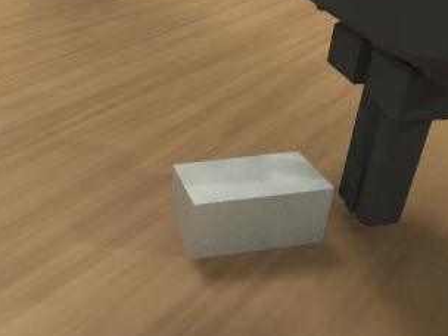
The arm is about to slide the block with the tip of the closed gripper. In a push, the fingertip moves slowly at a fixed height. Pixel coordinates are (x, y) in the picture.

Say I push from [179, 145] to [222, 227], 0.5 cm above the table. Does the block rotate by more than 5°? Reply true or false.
true

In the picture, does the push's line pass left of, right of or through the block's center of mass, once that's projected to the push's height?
Left of it
